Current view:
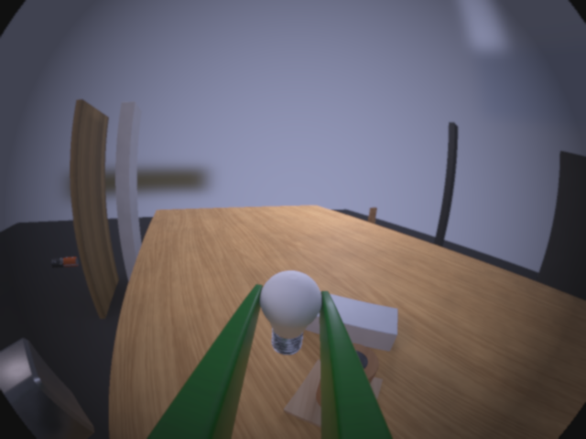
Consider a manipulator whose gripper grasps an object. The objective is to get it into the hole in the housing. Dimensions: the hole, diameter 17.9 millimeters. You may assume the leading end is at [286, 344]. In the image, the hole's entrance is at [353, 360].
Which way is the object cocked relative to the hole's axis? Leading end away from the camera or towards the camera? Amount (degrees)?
away, 6.1°
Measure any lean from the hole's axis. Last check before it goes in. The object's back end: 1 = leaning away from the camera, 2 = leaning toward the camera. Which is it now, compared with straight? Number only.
2
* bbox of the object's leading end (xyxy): [272, 334, 299, 355]
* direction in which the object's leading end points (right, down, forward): [-0.09, 0.95, 0.31]
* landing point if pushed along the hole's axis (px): [285, 350]
